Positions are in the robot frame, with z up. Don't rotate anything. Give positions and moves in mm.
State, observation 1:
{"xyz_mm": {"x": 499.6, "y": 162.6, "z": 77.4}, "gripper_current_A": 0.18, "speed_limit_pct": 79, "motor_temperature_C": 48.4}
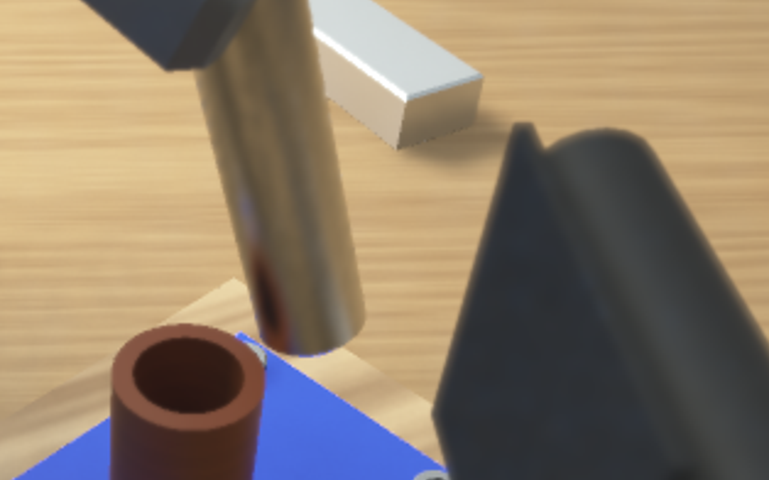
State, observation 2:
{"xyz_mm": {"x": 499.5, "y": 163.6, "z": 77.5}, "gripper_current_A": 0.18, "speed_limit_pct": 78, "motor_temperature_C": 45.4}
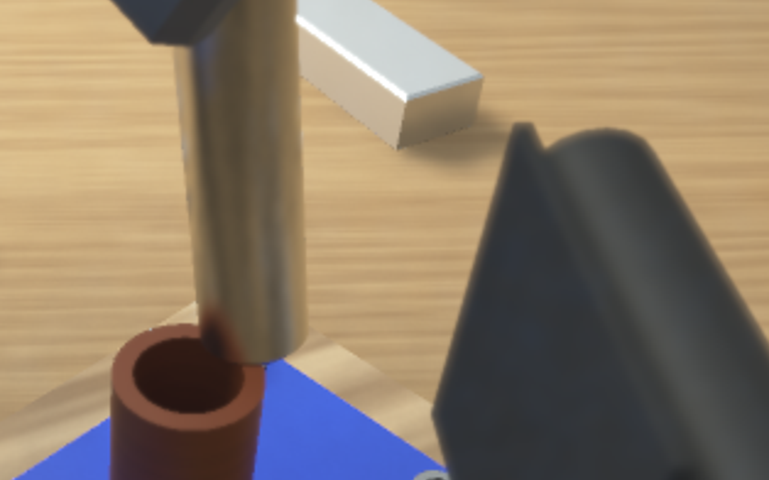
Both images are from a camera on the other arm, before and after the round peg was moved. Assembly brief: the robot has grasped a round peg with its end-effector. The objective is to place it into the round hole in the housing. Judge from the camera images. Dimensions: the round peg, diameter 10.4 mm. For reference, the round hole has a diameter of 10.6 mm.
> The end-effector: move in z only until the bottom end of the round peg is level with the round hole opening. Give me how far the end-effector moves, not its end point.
{"x": 0.0, "y": 0.0, "z": -0.9}

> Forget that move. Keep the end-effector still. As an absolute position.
{"x": 499.5, "y": 163.6, "z": 77.5}

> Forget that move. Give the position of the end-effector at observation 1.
{"x": 499.6, "y": 162.6, "z": 77.4}

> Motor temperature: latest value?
45.4 C
